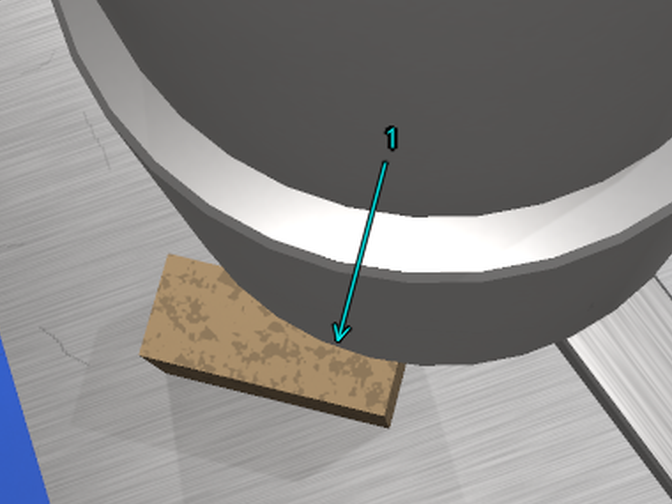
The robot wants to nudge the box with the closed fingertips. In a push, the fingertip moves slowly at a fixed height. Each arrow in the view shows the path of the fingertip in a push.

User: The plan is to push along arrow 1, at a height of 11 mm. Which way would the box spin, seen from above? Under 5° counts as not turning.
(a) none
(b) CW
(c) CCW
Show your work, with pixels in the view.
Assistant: The push goes from (385, 162) to (338, 340).
In the view, it goes mostly down.
The center of mass is at (282, 344). Projected to the push's height, it's at (285, 347).
The push's line passes right of the center of mass.
Pushing down, right of the center of mass, turns it clockwise.
Answer: b
